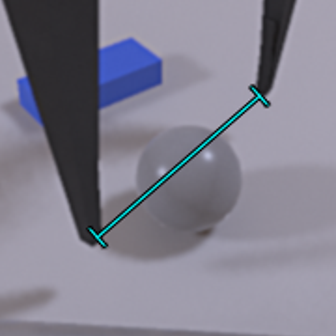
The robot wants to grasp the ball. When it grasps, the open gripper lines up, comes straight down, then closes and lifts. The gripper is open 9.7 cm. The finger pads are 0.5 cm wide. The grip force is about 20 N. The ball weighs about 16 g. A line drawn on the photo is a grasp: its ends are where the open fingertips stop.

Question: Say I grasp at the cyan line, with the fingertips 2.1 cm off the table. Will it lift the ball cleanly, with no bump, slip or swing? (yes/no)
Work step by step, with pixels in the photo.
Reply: Open fingertips: (97, 237) and (259, 96)
Way in: clear.
The fingers overlap it by 1.6 cm from their tips.
Width at the pads: 3.5 cm
Once gripped, the pads press on it about 15° from head-on.
Weight: about 16 g
Center of mass: (188, 178), 0.5 cm horizontally from the middle of where it's gripped
The pads can hold that.
Answer: yes
